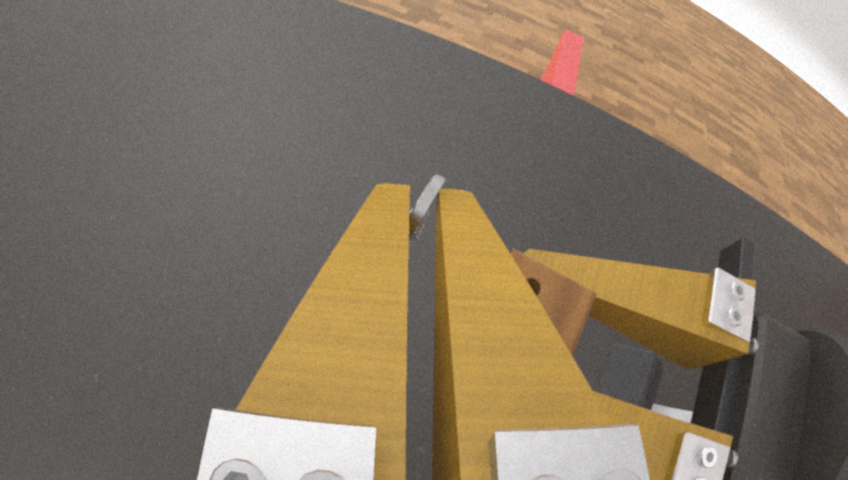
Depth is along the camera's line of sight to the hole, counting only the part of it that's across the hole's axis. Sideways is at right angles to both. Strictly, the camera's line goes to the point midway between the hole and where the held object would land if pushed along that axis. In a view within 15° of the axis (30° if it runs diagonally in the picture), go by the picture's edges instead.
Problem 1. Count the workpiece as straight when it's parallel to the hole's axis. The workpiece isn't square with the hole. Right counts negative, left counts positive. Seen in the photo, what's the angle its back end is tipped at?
-6°
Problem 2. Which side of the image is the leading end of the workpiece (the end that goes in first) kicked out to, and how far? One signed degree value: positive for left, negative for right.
6°
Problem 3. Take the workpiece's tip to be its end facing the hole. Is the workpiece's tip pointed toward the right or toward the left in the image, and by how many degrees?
Toward the left, 6°
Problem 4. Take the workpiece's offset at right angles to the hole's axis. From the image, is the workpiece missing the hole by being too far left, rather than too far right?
Yes
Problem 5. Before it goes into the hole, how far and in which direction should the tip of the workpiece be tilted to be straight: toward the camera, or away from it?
4° toward the camera
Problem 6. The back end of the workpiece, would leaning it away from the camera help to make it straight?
Yes
